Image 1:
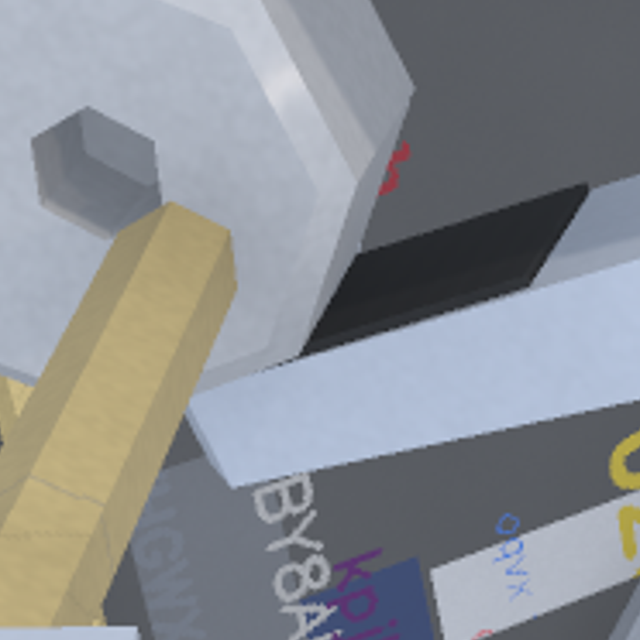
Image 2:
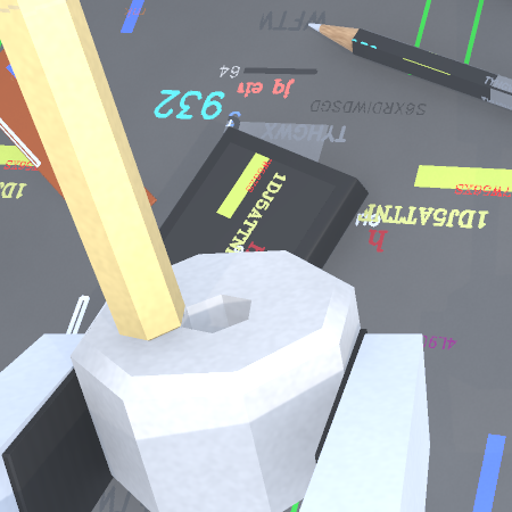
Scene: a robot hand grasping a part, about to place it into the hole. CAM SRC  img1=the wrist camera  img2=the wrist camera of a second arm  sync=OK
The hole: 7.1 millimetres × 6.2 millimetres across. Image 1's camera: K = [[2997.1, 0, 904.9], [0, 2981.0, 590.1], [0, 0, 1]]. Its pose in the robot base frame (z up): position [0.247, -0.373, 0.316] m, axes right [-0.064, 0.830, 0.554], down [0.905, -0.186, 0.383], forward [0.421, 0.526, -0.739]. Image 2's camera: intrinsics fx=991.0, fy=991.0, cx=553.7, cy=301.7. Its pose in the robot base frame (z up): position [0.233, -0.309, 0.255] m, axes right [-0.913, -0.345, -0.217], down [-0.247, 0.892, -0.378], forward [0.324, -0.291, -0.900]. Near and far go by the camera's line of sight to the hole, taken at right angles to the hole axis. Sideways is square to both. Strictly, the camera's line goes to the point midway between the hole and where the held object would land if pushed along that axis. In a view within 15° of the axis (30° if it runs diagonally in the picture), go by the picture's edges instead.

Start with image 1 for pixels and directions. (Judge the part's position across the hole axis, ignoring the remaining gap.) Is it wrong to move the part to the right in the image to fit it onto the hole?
Yes

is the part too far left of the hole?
no

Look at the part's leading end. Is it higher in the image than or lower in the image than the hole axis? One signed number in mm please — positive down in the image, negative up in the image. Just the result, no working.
+4.2

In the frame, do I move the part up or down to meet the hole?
up
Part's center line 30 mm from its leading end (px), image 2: [36, 9]
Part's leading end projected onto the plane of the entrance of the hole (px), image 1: [181, 254]
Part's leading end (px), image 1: [179, 257]
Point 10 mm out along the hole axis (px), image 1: [34, 250]
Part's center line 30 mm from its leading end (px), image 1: [45, 534]

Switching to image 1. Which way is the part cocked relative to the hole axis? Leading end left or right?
Left

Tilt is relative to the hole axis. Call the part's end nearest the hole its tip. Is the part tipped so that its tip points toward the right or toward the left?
Its tip points toward the left.
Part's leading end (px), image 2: [154, 323]

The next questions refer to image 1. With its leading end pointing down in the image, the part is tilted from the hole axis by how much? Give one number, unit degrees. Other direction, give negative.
-0.1
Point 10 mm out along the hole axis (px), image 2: [193, 219]
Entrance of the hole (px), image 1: [96, 174]
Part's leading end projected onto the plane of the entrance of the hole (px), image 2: [155, 326]
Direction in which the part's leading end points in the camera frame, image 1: [-0.03, -0.48, 0.88]

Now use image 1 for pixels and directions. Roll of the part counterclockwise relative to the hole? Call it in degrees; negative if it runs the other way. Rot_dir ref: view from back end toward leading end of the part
0.0
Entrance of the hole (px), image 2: [217, 313]
